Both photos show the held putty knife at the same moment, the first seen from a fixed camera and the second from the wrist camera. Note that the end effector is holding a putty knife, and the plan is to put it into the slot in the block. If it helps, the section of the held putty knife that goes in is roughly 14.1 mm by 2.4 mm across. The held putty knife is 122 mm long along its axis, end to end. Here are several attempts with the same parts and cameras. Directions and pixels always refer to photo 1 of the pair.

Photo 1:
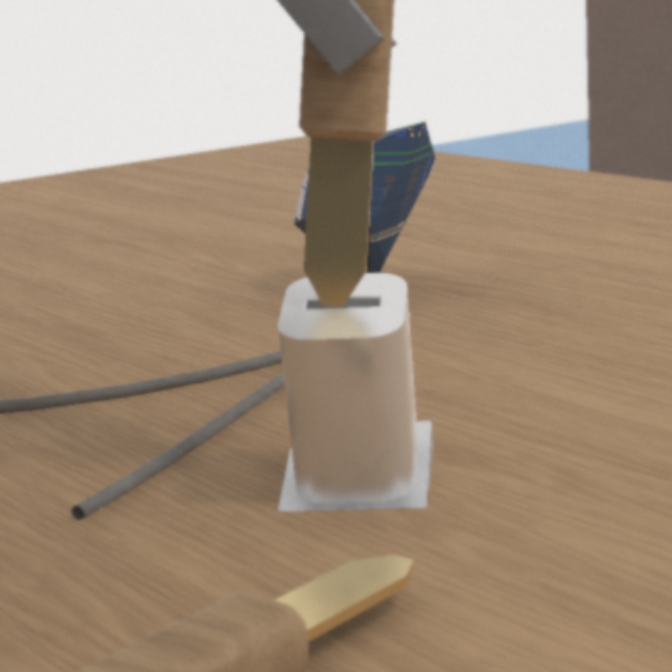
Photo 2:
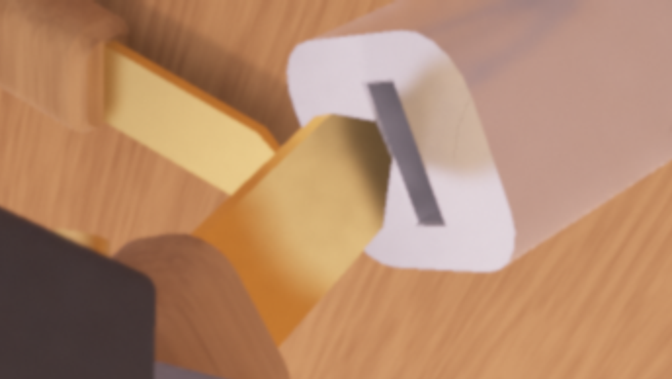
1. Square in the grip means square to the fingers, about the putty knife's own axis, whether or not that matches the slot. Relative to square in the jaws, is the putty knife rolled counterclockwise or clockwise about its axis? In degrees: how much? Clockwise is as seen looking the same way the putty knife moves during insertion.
3 degrees counterclockwise

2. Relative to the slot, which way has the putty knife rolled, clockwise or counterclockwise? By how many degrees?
2 degrees clockwise

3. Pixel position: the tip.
(332, 305)

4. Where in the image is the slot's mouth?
(342, 302)

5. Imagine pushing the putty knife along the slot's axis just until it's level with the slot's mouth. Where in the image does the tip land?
(333, 308)

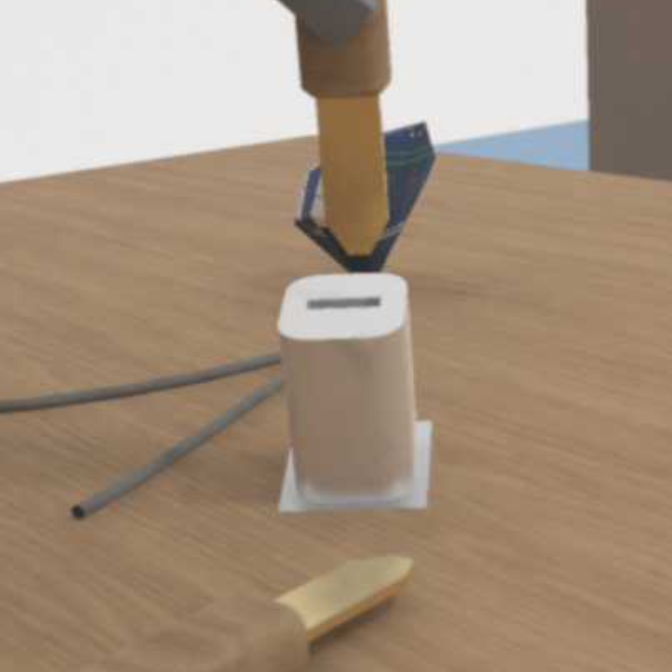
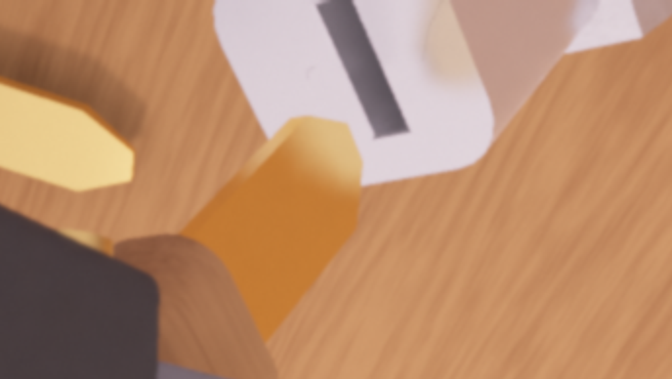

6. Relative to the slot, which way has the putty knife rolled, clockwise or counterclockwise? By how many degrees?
3 degrees clockwise

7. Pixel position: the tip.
(359, 253)

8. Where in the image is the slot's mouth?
(342, 302)

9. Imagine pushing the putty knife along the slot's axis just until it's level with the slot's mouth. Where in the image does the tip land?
(363, 297)

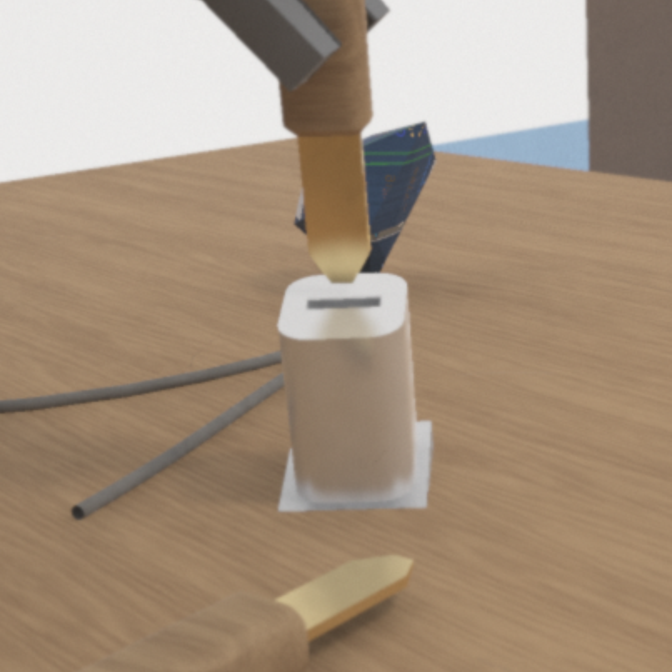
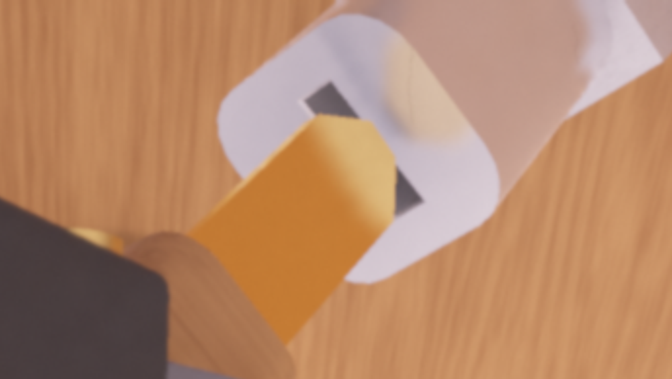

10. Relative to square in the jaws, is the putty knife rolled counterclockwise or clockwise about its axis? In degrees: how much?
16 degrees counterclockwise

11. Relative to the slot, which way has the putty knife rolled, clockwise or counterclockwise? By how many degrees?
5 degrees clockwise

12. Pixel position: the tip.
(342, 282)

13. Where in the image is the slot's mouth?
(342, 302)

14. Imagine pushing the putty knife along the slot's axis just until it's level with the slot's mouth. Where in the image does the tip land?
(343, 292)

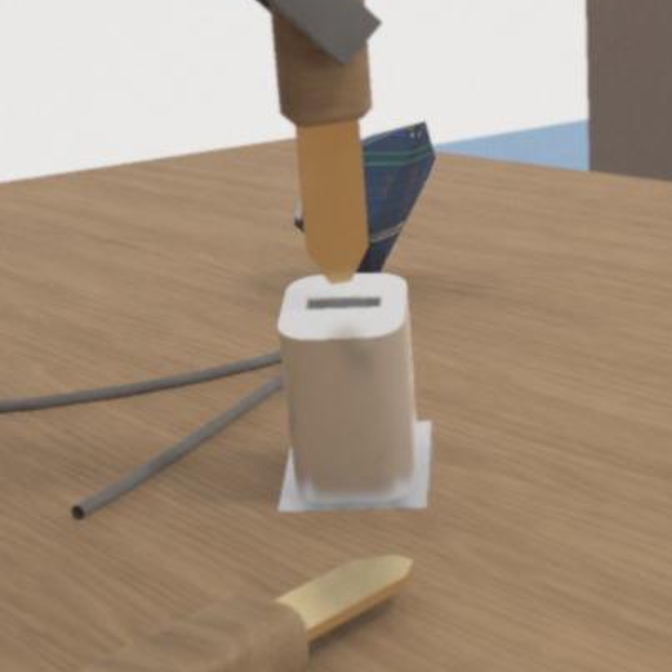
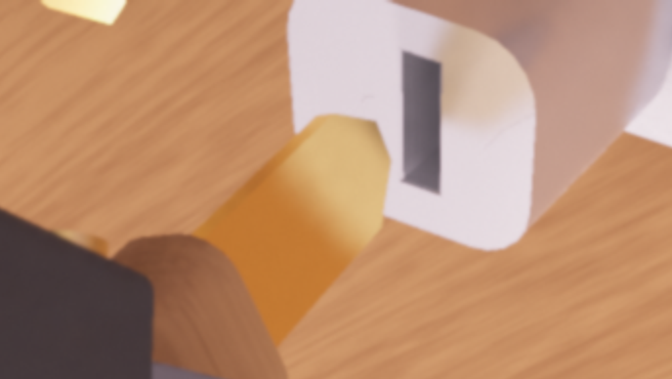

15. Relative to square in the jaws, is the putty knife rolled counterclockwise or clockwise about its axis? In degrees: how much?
0 degrees

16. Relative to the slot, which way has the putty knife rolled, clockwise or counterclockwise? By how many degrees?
22 degrees counterclockwise

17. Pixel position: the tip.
(340, 282)

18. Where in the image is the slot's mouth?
(342, 302)

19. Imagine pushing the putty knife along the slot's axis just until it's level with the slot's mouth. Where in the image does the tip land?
(342, 305)
